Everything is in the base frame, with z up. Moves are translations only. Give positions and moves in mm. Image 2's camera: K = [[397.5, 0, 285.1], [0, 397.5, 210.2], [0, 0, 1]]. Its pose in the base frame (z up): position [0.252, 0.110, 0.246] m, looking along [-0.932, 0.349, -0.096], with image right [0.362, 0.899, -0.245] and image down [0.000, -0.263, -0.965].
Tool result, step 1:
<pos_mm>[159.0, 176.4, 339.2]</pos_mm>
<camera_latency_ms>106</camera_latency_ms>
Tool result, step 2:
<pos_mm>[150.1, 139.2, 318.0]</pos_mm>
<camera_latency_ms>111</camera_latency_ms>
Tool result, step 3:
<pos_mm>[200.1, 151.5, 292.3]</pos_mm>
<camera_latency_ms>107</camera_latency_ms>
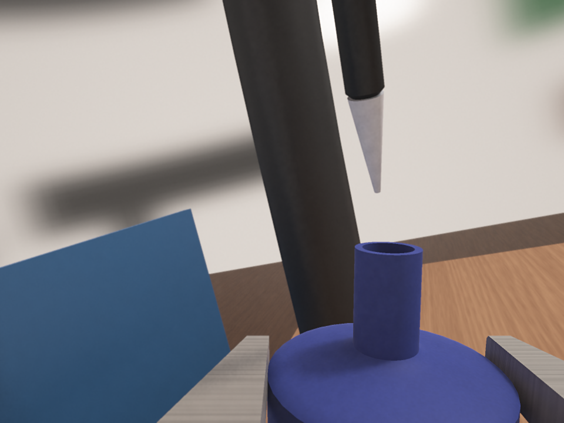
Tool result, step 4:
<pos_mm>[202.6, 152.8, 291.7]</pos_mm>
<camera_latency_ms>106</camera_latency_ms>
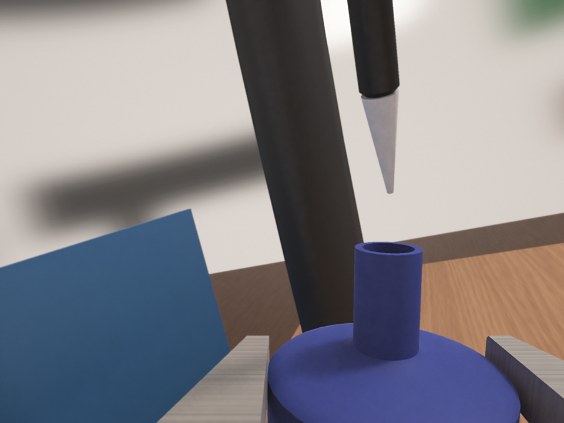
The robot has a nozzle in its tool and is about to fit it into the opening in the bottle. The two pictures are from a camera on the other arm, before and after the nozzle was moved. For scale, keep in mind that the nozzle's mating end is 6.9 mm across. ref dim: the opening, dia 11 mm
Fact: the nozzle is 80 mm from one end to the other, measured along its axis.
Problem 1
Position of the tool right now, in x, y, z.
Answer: [202.6, 152.8, 291.7]
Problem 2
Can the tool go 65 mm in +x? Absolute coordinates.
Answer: [267.6, 152.8, 291.7]
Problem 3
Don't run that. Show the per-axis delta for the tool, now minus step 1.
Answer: [43.6, -23.6, -47.5]
